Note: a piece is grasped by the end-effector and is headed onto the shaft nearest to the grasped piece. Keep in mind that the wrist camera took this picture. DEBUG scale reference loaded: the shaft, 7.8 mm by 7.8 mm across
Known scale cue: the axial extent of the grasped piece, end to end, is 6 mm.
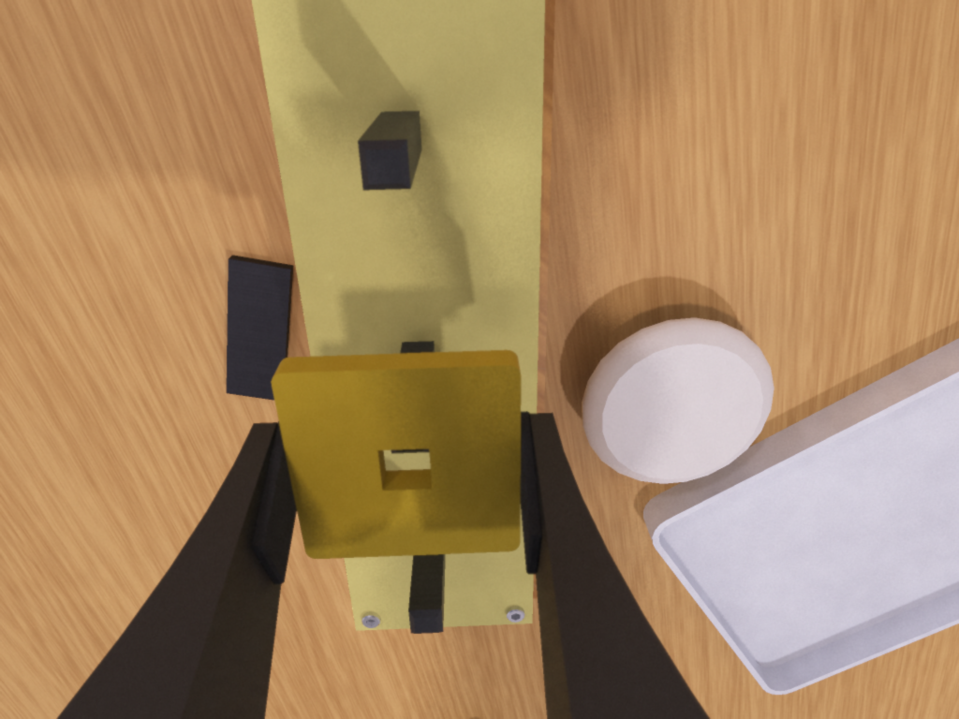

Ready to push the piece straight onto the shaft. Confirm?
Yes. It's lined up and straight, so guide it straight on.
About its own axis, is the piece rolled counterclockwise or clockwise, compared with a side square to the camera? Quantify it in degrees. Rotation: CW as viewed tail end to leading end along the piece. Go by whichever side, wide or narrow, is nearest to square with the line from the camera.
9.9 degrees counterclockwise
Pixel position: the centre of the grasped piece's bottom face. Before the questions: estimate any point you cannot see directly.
(407, 450)
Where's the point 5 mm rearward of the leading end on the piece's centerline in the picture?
(405, 466)
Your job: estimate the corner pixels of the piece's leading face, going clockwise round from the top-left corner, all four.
(278, 356), (518, 348), (517, 529), (312, 537)
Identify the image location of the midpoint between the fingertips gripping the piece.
(407, 436)
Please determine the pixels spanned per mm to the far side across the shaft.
4.2
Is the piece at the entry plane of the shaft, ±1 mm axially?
no
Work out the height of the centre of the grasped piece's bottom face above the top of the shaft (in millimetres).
3
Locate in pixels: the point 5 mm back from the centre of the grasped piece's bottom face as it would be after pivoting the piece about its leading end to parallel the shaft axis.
(405, 466)
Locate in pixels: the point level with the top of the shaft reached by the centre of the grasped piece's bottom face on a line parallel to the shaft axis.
(408, 441)
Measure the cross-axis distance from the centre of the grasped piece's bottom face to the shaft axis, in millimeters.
0
